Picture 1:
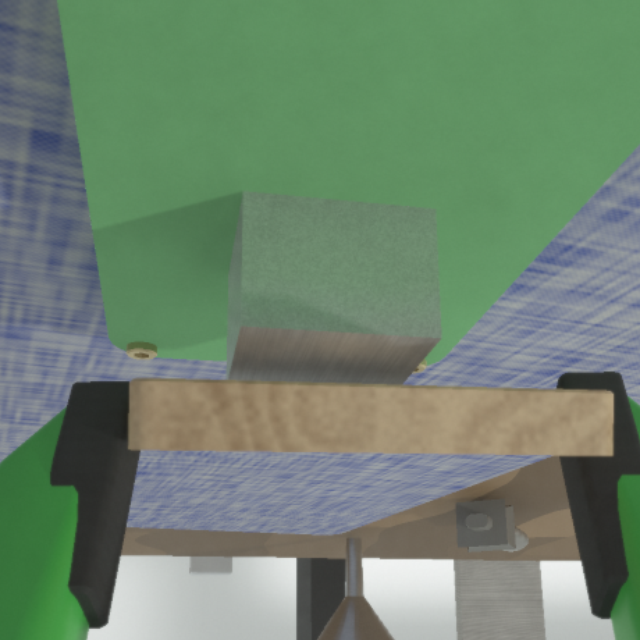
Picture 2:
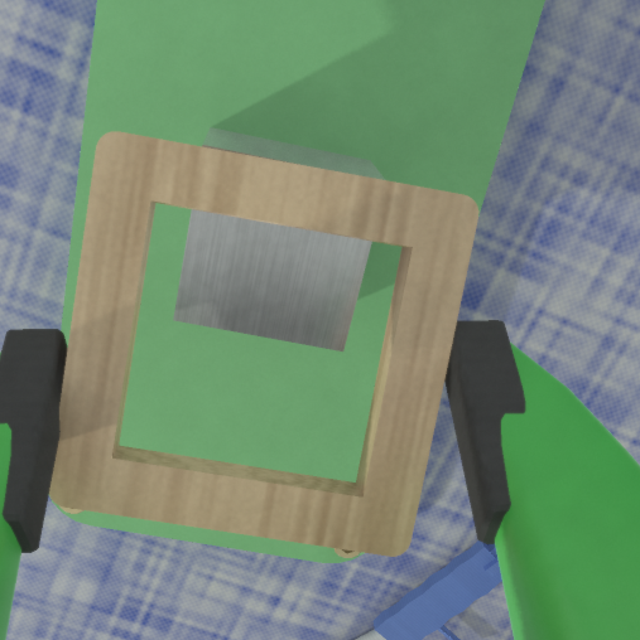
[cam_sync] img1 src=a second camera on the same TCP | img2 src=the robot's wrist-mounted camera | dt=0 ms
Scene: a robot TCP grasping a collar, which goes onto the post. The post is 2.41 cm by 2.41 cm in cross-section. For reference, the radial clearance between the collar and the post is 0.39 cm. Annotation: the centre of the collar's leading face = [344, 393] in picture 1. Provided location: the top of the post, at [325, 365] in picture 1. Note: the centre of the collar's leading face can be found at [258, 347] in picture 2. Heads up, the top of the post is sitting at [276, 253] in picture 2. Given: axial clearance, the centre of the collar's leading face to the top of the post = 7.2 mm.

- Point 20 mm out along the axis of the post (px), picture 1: [327, 517]
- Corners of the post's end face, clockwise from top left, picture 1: [240, 326], [441, 338], [392, 395], [225, 388]
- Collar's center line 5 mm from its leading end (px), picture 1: [343, 436]
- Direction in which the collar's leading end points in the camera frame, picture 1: [0.02, -1.00, 0.02]
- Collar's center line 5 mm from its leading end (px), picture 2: [260, 352]
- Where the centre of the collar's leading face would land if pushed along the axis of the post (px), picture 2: [258, 327]
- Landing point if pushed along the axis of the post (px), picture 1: [343, 336]
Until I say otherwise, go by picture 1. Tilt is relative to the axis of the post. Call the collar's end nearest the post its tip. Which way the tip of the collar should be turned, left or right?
It should be turned to the left.
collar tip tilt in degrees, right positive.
1.7
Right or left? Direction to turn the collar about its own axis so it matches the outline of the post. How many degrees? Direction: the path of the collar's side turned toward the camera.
Right, 1.2°
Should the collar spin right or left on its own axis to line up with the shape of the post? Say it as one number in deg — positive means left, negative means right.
-1.2
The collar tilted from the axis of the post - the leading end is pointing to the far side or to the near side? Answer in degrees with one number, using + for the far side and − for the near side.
-14.6
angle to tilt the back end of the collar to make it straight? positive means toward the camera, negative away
+14.6°
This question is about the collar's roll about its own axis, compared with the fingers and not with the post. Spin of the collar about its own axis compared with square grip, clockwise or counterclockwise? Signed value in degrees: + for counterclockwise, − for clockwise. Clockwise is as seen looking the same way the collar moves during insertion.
-11.0
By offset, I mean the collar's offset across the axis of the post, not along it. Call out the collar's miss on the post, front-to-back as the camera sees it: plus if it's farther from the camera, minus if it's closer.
-10.5 mm
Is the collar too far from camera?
No
